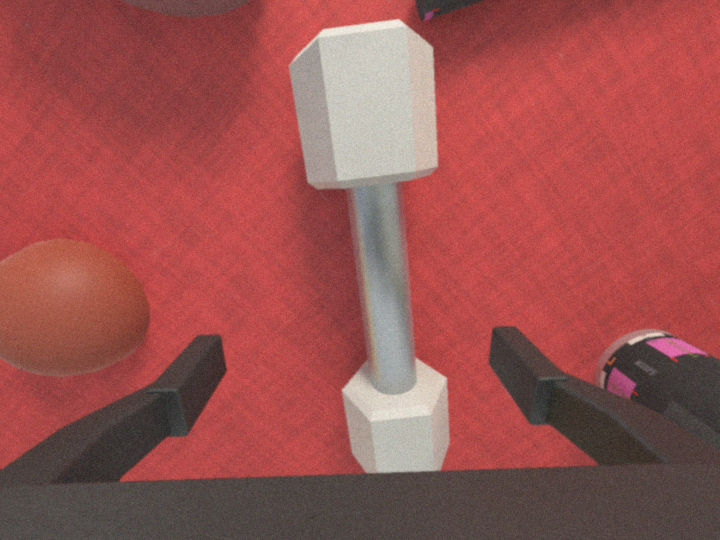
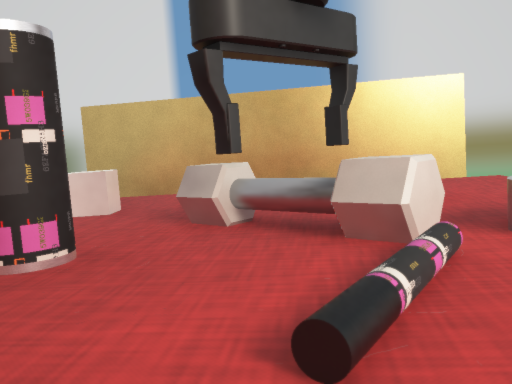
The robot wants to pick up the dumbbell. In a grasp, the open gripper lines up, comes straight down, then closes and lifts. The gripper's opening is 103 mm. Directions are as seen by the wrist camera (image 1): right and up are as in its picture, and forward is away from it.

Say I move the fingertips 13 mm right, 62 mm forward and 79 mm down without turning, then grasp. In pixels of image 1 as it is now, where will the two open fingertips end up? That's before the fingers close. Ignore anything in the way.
(291, 461) and (468, 455)

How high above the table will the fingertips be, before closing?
21 mm

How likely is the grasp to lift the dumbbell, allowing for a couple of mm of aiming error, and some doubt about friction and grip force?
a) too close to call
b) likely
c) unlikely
c
